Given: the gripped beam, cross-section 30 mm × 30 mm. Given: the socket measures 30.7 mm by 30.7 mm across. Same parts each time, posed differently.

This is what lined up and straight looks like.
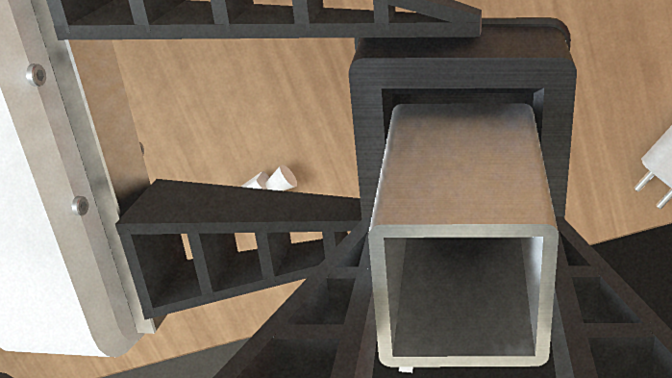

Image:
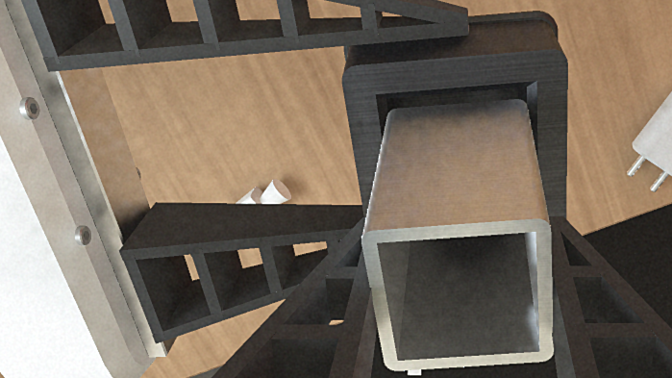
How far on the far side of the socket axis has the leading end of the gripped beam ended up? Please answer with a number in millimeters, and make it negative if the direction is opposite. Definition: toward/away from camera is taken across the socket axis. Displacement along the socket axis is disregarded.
-0.2
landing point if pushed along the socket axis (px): (461, 159)
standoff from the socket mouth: 3.7 mm

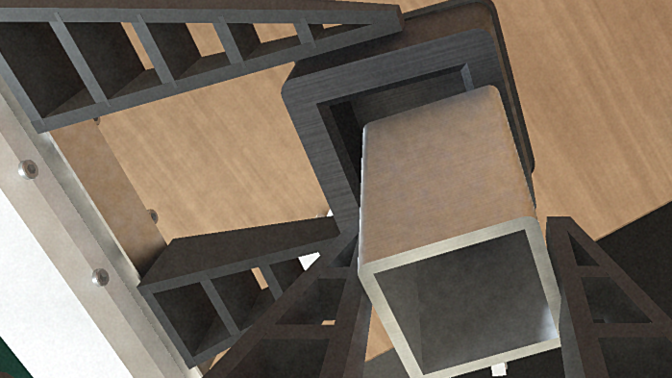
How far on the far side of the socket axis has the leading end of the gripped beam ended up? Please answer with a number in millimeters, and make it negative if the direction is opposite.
-1.8
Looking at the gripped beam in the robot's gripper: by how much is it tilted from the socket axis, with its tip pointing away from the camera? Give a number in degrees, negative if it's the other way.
-3
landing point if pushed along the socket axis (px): (449, 149)
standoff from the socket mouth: 6.8 mm

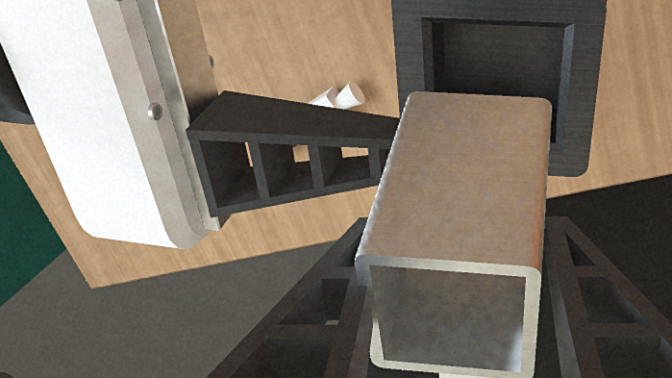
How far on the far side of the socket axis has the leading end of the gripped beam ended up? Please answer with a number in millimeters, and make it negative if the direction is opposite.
3.7
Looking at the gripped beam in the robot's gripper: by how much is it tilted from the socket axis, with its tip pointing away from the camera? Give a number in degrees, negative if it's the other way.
-4
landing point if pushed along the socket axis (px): (488, 101)
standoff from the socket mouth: 23.2 mm
